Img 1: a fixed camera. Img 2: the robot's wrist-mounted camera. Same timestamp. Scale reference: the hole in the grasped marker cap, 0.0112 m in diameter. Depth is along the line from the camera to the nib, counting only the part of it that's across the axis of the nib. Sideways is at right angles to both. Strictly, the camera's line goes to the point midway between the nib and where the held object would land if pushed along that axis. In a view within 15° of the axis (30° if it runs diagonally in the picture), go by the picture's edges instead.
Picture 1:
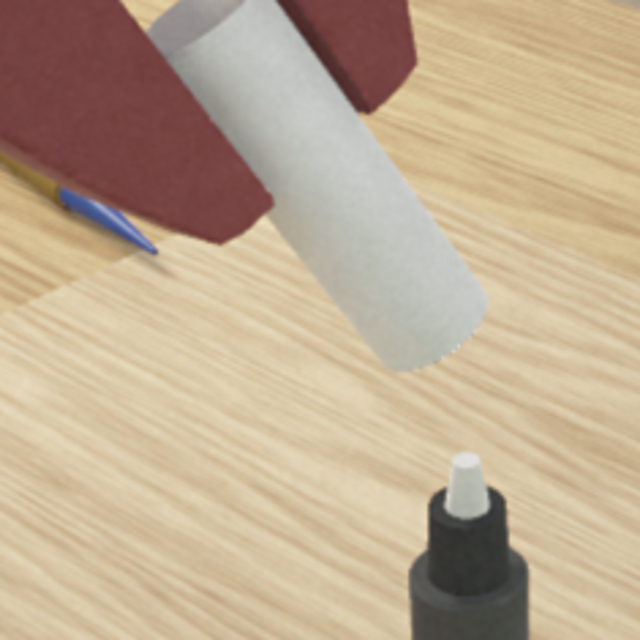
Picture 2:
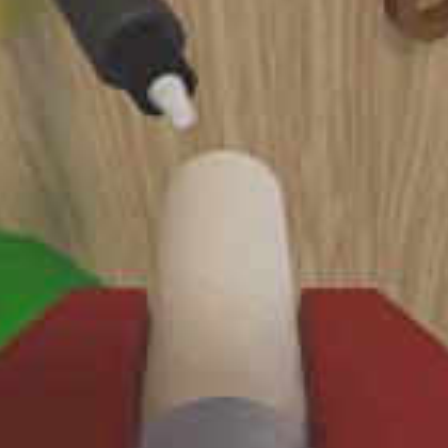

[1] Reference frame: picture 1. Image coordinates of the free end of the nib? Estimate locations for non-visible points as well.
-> (466, 460)
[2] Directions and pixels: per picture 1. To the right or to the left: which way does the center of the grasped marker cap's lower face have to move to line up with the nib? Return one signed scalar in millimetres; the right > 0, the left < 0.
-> 3
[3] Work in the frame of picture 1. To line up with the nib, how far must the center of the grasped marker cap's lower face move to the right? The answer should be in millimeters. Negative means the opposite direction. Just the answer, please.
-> 3
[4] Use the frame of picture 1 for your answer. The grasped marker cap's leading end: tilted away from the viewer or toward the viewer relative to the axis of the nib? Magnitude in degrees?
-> 1° away
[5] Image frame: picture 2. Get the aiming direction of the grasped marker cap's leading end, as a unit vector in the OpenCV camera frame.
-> [0.00, -0.58, 0.81]
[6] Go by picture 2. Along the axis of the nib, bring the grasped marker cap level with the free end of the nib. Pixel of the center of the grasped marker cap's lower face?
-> (167, 112)
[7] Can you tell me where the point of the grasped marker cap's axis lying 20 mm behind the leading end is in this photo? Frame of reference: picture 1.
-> (335, 197)
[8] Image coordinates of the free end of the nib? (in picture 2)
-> (184, 118)
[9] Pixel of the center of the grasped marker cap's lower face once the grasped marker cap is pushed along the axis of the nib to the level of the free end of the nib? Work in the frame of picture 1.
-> (440, 461)
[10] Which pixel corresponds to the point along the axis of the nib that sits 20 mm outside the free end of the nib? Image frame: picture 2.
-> (246, 215)
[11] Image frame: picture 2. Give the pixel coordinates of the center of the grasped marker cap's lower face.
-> (224, 203)
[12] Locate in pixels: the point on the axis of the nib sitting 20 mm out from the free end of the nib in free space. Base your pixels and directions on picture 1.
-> (462, 317)
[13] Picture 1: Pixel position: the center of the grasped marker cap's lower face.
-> (435, 329)
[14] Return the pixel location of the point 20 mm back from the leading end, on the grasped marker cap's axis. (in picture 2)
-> (224, 294)
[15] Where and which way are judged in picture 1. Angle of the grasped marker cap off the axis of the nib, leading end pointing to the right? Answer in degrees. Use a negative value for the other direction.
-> 31
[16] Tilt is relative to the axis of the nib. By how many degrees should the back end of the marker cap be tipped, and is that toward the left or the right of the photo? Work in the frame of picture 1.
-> 31°, toward the right.
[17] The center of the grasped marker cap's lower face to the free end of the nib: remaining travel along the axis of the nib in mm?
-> 19 mm
